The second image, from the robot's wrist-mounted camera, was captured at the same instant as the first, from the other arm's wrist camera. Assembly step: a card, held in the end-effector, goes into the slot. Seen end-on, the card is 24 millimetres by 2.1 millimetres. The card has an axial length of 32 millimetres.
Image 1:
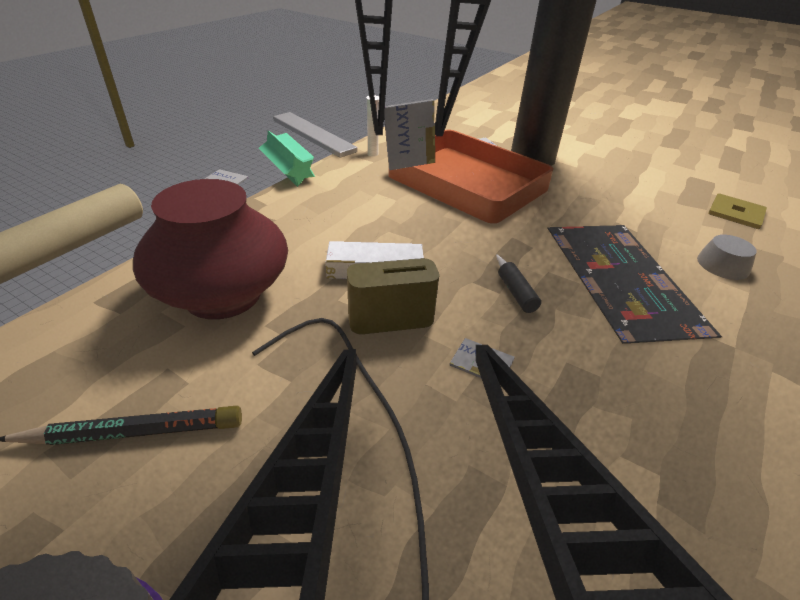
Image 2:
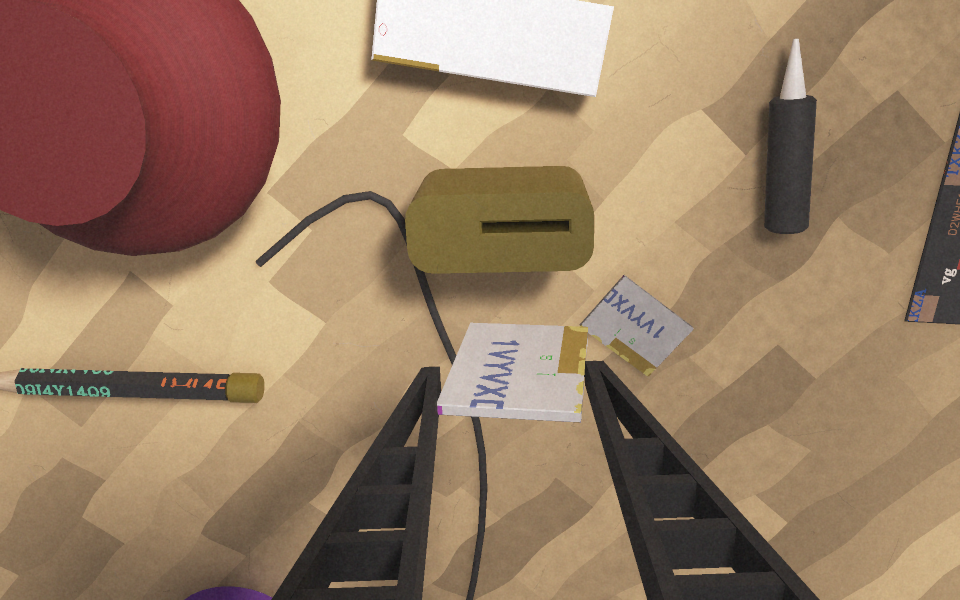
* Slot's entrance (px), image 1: (404, 269)
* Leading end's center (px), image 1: (412, 165)
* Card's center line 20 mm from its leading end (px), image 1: (410, 128)
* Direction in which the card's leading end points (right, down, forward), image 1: [0.07, 0.72, 0.69]
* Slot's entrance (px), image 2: (525, 227)
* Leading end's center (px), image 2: (528, 328)
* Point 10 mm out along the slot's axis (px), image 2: (525, 237)
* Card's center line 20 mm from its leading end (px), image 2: (516, 377)
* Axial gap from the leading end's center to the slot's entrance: 67 mm
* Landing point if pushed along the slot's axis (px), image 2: (525, 234)
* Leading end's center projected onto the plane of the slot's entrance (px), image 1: (405, 271)

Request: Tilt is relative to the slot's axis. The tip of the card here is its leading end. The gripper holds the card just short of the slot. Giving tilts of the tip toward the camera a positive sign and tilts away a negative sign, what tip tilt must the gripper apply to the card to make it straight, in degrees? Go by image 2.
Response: -2°

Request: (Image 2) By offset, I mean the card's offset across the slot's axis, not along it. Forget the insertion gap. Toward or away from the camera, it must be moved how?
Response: Toward the camera

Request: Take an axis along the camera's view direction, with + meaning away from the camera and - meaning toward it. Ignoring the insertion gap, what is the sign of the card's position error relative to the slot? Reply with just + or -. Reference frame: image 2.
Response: +

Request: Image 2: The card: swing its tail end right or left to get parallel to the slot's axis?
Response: Right

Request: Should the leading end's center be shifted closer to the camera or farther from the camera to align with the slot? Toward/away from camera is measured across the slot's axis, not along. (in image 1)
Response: Farther

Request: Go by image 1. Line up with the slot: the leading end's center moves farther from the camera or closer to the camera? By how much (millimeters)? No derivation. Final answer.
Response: 2 mm farther

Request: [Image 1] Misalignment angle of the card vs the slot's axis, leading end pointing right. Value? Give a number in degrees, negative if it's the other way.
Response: 6

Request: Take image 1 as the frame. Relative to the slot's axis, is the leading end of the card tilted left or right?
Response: Right
